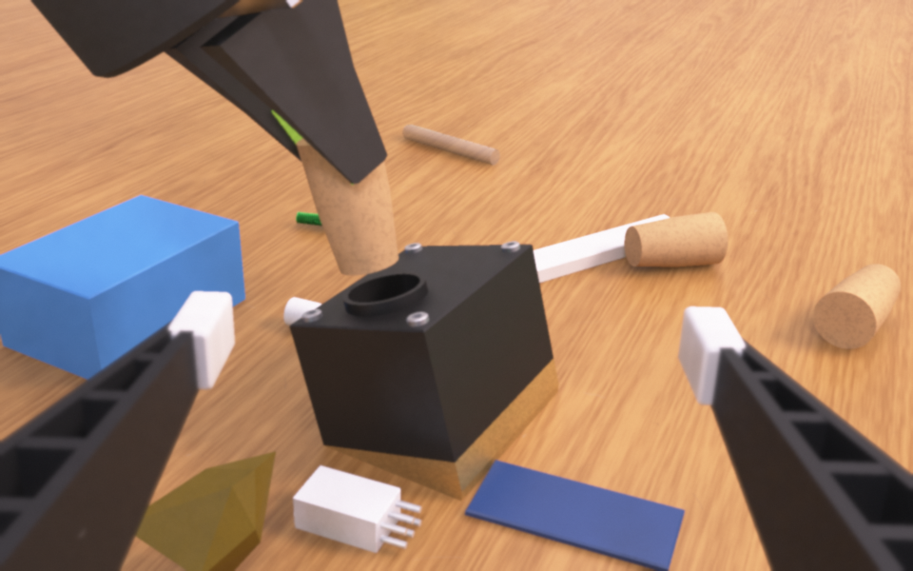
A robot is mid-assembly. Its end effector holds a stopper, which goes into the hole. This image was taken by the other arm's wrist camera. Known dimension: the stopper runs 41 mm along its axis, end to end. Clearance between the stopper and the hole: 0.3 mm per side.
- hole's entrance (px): [384, 287]
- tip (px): [369, 264]
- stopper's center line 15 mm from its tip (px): [357, 218]
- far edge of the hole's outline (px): [381, 276]
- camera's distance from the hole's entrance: 30.3 cm
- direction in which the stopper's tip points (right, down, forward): [0.20, 0.92, 0.33]
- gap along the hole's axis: 10.5 mm
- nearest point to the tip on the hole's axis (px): [376, 257]
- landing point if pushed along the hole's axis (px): [377, 295]
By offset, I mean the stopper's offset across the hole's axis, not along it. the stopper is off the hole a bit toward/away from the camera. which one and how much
toward, 5.6 mm
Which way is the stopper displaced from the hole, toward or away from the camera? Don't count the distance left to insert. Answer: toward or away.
toward
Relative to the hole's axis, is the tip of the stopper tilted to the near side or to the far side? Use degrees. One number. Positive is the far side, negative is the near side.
0.0
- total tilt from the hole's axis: 0.0°
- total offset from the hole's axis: 6.2 mm
